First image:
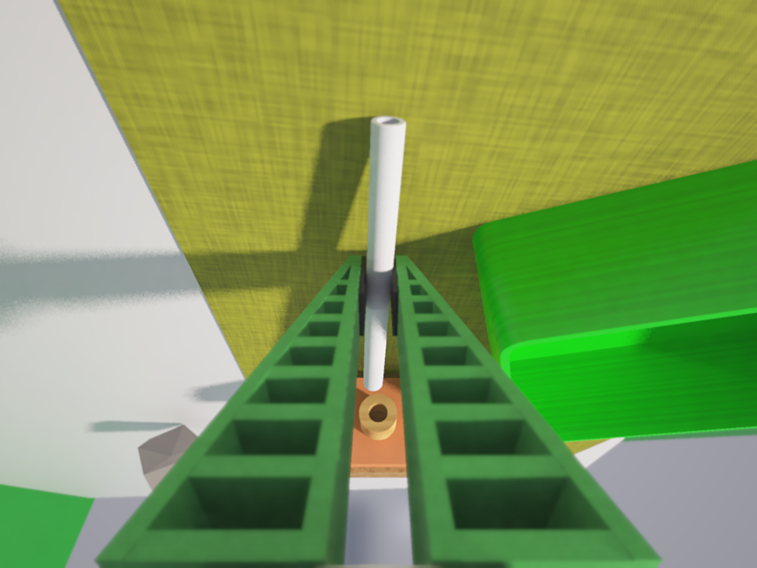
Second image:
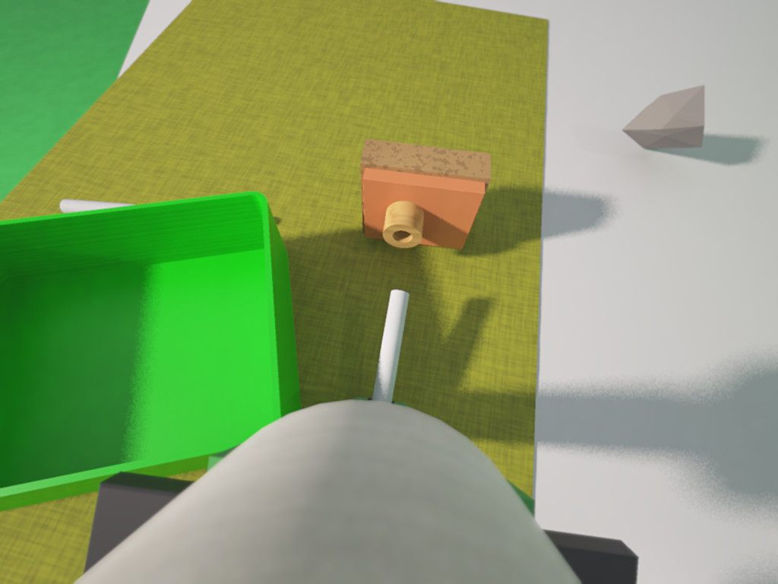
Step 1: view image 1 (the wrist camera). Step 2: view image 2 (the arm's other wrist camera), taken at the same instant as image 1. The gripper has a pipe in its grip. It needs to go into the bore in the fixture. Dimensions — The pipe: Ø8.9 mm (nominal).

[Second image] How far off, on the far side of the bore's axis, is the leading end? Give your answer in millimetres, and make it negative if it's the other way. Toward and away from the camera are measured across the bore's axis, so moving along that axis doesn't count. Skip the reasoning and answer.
4.0
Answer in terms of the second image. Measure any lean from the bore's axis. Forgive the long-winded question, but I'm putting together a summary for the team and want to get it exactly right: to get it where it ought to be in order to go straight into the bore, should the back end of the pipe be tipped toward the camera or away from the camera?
Toward
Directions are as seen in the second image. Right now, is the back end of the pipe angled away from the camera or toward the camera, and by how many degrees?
Away from the camera, 11.2 degrees
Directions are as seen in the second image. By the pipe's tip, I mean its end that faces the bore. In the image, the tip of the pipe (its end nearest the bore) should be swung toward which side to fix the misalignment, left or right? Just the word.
left
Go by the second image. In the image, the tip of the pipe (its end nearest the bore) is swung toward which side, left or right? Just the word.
right
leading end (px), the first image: [372, 382]
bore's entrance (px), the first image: [378, 412]
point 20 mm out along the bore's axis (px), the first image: [378, 399]
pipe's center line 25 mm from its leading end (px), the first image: [374, 348]
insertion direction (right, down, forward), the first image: [0.00, 0.62, 0.79]
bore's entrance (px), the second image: [402, 236]
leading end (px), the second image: [400, 293]
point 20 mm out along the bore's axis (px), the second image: [398, 269]
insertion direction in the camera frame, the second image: [0.12, -0.88, 0.46]
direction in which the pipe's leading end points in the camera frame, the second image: [0.17, -0.95, 0.27]
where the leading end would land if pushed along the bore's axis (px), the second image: [406, 241]
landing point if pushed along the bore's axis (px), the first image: [373, 405]
